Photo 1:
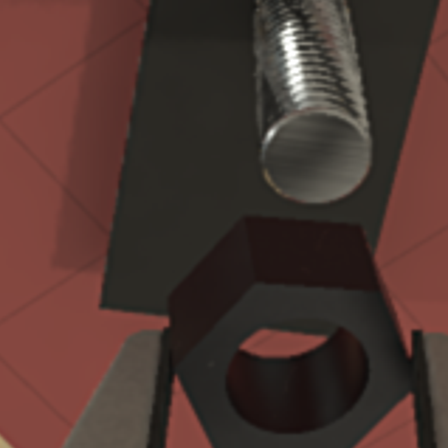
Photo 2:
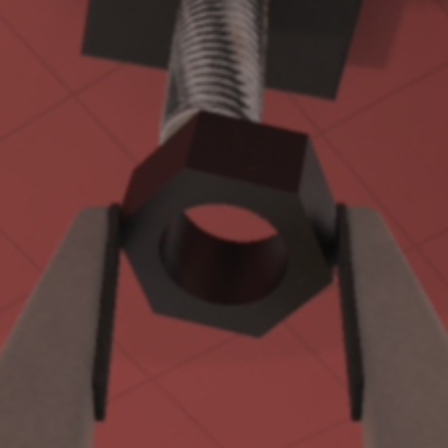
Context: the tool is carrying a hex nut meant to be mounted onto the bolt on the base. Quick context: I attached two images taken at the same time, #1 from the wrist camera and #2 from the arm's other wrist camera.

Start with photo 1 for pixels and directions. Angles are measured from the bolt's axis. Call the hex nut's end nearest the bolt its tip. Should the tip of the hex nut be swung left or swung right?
It should be swung right.
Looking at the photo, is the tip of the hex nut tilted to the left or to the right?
To the left.
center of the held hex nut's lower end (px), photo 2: [237, 192]
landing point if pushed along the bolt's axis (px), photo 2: [243, 108]
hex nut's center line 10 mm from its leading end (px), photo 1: [297, 375]
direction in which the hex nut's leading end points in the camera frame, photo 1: [-0.14, -0.38, 0.91]
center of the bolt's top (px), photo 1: [316, 158]
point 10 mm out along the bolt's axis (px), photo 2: [202, 204]
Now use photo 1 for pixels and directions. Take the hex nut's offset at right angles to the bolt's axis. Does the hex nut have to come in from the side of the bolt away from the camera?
Yes
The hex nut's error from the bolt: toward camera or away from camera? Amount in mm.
Away from camera, 5.6 mm.
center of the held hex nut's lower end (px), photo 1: [283, 302]
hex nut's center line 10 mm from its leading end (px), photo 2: [223, 254]
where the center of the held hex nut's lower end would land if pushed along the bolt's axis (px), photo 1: [277, 207]
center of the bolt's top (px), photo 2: [208, 149]
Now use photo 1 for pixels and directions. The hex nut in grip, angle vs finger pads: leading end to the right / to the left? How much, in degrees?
8° left
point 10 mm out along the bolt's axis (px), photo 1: [322, 214]
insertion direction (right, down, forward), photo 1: [-0.05, -0.38, 0.92]
